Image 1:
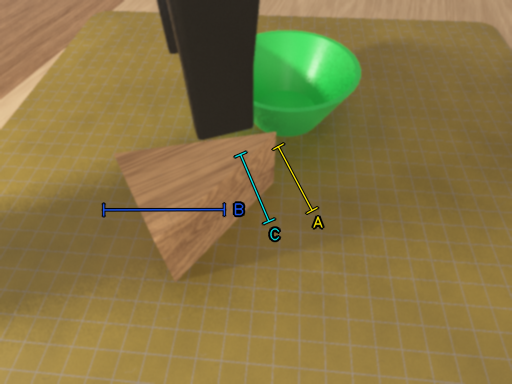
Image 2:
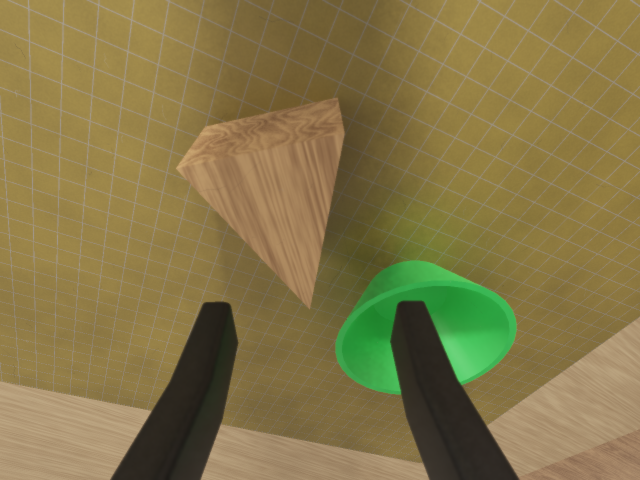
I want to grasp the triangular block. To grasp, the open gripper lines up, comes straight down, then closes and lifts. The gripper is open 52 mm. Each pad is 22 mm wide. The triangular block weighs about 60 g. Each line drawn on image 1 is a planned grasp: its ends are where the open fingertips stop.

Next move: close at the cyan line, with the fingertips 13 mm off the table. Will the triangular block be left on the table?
No.

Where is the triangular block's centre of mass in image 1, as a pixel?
(191, 196)
